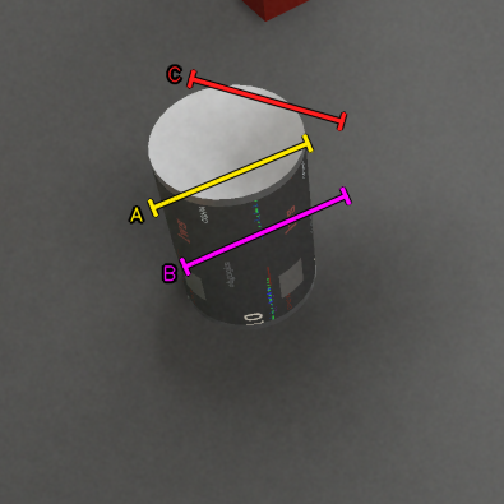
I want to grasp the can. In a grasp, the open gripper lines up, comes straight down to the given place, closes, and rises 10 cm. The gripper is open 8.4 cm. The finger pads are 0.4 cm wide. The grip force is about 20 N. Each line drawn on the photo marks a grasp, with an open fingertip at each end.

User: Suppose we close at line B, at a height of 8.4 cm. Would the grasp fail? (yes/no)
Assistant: yes
